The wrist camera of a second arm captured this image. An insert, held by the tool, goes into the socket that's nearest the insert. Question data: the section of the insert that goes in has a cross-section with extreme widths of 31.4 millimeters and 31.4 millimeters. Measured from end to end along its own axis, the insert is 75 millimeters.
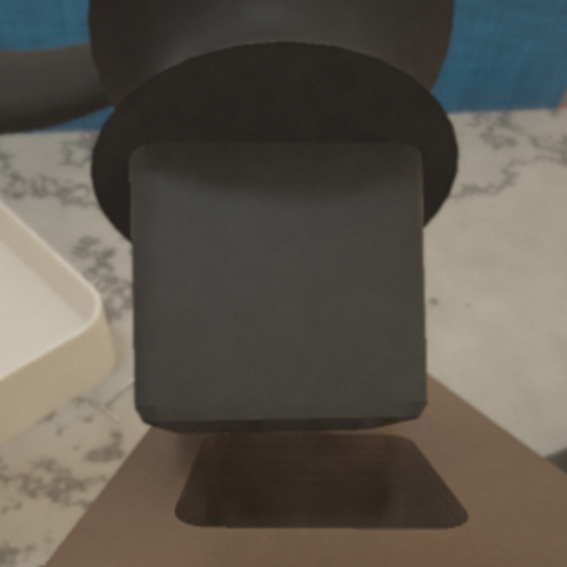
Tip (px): x=277, y=426
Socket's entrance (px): x=313, y=470
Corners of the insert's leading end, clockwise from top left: x=135, y=421, x=428, y=416, x=367, y=430, x=177, y=433
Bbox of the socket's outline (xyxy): [167, 432, 480, 529]
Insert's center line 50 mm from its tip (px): x=269, y=46
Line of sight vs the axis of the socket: 68°
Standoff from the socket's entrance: 5.7 mm
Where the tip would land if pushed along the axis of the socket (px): x=276, y=468
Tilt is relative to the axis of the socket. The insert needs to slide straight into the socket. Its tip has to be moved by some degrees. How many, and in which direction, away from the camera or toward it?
20 degrees, away from the camera.
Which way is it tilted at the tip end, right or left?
right
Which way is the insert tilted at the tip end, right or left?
Right
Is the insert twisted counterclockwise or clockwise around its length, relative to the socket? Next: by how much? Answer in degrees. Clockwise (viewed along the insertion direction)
Counterclockwise, 3°
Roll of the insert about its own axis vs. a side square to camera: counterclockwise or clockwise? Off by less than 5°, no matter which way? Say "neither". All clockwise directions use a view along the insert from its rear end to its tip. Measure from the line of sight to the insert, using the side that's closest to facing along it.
neither
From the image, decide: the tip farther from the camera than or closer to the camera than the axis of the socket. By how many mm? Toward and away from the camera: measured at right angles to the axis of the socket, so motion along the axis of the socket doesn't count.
Farther, 0.7 mm
